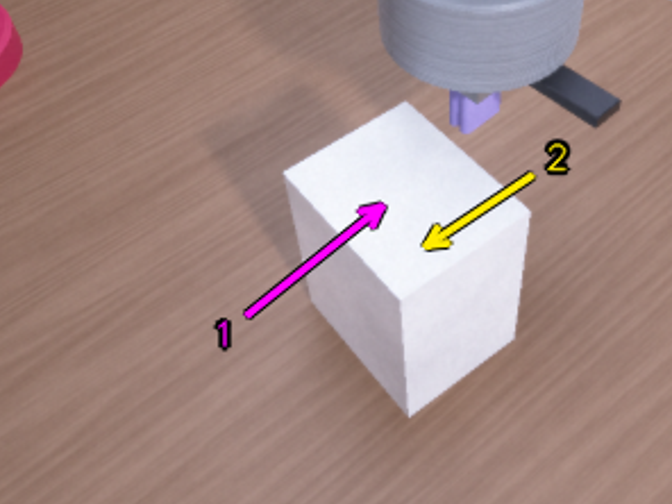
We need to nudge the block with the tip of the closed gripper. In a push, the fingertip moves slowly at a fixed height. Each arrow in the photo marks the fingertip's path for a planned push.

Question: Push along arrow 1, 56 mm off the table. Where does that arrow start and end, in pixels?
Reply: From [248, 314] to [381, 207]

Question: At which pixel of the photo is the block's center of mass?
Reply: [407, 262]

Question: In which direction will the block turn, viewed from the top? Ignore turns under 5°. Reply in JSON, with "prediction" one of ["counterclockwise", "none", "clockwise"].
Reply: {"prediction": "clockwise"}
